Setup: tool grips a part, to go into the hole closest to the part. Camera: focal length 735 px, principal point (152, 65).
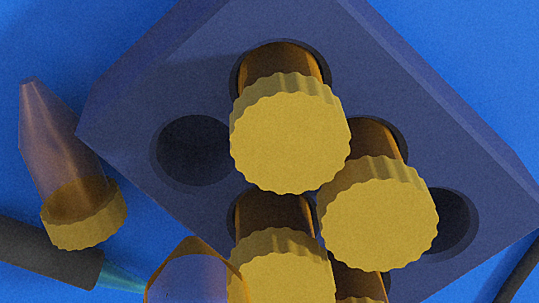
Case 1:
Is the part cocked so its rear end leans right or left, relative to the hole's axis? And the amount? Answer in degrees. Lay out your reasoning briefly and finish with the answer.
Leading end at (191, 245)
20 mm back along its center line: (196, 295)
If it were straight, that would be at (188, 302)
The difference has a component of 7.2 px right
At about 4.43 px/mm, that's 7.2 / 4.43 = 1.6 mm
Its rear end leans asin(1.6 / 20) = 5° that way, so its leading end points left
Final answer: 5° right
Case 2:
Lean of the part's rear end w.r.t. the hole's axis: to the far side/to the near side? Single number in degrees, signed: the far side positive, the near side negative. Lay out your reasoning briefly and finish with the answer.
Leading end at (191, 245)
20 mm back along its center line: (196, 295)
If it were straight, that would be at (188, 302)
The difference has a component of 6.5 px to the near side
At about 3.42 px/mm, that's 6.5 / 3.42 = 1.9 mm
Its rear end leans asin(1.9 / 20) = 5° that way, so its leading end points to the far side
Final answer: -5
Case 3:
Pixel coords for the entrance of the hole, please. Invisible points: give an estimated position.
(196, 154)
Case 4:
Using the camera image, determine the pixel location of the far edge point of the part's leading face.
(191, 255)
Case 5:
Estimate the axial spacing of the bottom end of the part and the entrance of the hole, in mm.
44.1
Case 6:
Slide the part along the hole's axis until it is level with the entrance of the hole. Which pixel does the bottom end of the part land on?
(196, 153)
